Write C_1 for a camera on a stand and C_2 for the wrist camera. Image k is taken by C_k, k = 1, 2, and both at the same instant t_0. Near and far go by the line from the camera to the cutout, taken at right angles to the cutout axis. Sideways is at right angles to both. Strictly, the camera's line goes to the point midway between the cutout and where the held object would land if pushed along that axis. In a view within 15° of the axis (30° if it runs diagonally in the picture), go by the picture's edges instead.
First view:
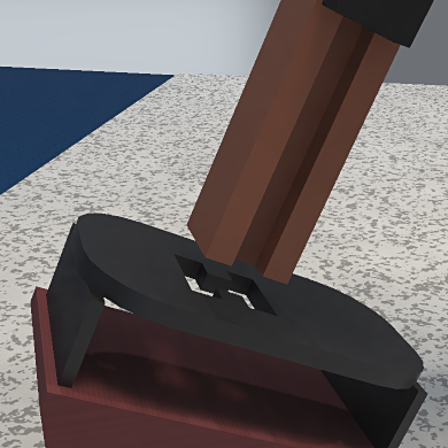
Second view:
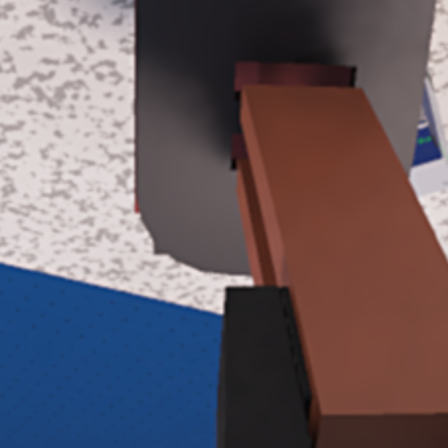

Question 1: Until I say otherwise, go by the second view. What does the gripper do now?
It's lined up and straight, so guide it straight in.
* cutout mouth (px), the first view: (224, 284)
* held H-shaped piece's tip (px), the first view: (235, 254)
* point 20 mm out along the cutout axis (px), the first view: (257, 211)
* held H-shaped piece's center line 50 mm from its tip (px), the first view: (323, 57)
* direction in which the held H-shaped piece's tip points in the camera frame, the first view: [-0.42, 0.86, 0.29]
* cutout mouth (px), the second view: (292, 118)
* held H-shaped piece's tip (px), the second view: (298, 140)
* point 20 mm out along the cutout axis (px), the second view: (309, 168)
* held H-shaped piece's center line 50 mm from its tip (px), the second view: (350, 302)
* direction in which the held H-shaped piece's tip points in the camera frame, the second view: [0.00, -0.62, 0.78]
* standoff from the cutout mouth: 8.2 mm
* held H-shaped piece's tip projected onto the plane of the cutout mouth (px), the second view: (291, 121)
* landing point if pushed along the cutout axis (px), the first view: (222, 283)
